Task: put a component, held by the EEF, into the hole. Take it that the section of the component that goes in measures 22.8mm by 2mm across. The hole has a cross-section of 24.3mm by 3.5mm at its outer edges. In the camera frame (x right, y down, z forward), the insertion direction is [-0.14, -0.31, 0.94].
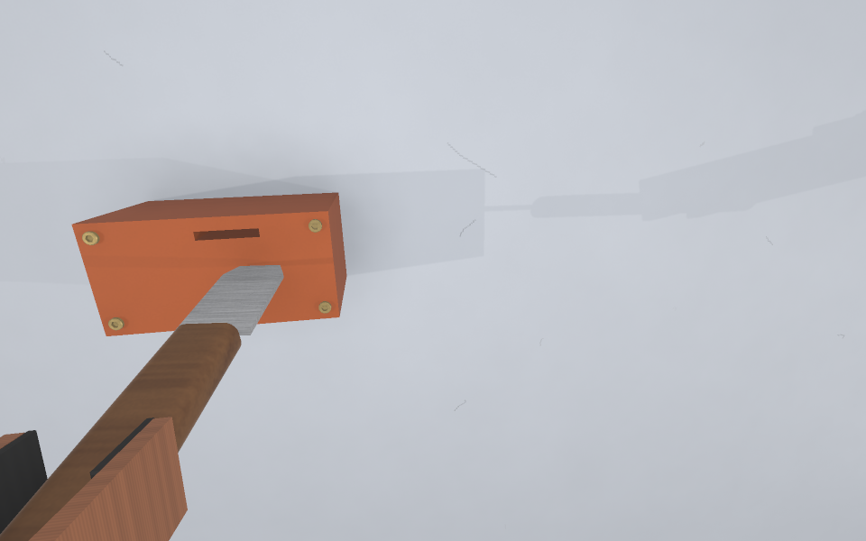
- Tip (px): (260, 266)
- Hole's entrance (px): (227, 234)
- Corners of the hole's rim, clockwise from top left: (193, 231), (258, 228), (260, 236), (195, 240)
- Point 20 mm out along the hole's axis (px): (208, 247)
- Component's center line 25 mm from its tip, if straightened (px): (241, 288)
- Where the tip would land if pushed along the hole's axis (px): (261, 264)

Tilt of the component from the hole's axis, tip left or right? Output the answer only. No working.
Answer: Right

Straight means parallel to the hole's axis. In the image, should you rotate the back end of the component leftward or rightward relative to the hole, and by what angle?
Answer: Rightward, 5.6°

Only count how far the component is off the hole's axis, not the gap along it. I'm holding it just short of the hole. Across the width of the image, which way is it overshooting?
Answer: To the right.

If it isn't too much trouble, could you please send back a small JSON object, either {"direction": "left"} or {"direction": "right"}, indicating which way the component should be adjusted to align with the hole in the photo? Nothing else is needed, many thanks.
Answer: {"direction": "left"}

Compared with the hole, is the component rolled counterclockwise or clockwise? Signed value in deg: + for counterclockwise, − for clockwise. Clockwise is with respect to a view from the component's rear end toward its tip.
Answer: 0.0

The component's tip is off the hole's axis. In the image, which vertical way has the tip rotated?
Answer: Up

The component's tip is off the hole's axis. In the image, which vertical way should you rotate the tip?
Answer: Down

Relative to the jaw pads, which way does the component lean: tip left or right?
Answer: Right

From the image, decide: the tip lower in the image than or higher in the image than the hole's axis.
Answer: Lower

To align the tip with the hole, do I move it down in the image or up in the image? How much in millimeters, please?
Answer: Up, 13 mm
